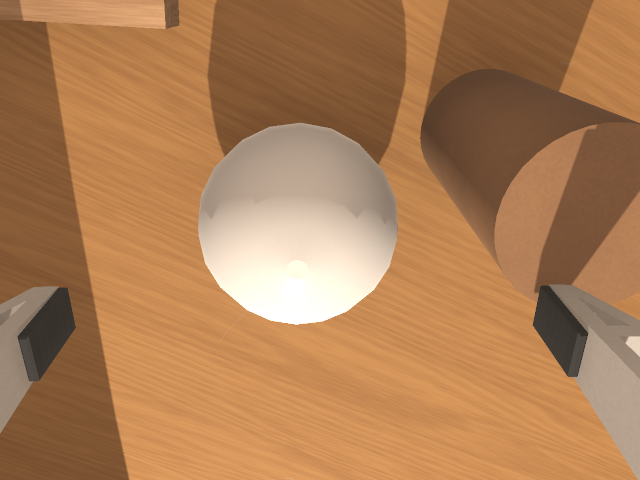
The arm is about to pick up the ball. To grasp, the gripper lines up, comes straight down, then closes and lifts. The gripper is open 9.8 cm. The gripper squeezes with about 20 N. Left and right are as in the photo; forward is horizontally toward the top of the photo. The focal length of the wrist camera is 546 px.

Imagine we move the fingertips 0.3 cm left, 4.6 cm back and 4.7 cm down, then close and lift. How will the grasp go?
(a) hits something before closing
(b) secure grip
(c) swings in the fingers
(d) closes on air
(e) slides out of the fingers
d

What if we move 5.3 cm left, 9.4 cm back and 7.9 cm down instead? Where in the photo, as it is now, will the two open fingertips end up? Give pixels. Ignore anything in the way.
(59, 405) and (298, 403)

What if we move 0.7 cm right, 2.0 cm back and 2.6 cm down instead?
(149, 318) and (510, 316)
